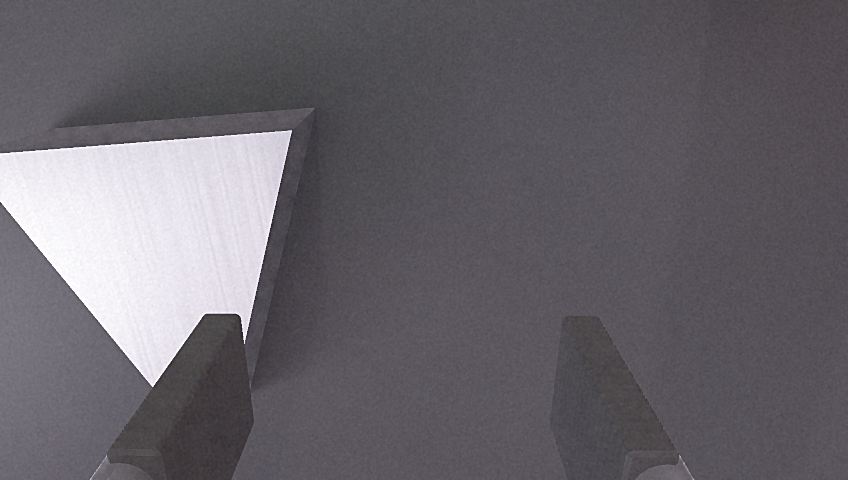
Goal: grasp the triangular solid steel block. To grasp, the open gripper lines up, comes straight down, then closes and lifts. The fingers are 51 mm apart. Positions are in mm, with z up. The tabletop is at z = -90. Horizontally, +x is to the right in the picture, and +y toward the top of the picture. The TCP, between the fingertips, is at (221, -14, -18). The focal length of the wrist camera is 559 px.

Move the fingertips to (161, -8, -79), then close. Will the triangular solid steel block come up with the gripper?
No.

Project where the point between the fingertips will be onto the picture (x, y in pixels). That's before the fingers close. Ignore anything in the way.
(180, 215)
